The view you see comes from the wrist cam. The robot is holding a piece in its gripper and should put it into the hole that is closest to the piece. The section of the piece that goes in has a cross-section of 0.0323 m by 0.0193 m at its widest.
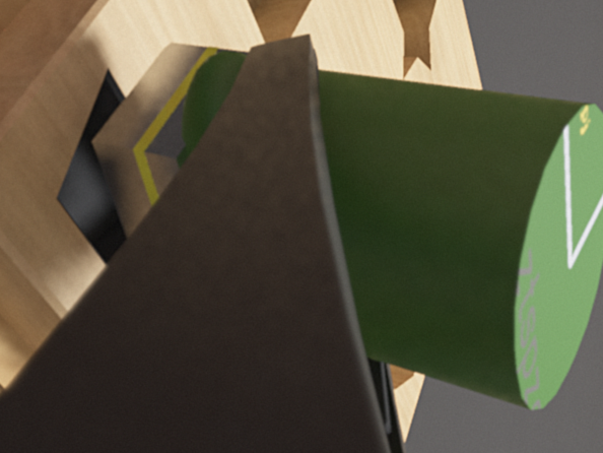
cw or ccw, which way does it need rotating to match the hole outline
ccw

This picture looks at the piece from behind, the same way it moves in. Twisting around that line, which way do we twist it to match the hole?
Counterclockwise.

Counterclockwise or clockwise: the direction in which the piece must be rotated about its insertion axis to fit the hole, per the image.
counterclockwise

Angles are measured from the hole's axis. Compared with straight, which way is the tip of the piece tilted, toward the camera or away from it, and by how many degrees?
Away from the camera, 4.7°

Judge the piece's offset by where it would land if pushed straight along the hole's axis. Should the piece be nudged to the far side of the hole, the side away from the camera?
Yes

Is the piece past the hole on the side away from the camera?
No

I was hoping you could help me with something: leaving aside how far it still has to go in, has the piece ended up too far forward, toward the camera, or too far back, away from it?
forward

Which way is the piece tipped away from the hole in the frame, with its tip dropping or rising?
rising

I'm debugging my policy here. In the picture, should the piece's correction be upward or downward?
Downward

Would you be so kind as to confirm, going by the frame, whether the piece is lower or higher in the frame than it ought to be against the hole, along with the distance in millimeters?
Higher, 5 mm
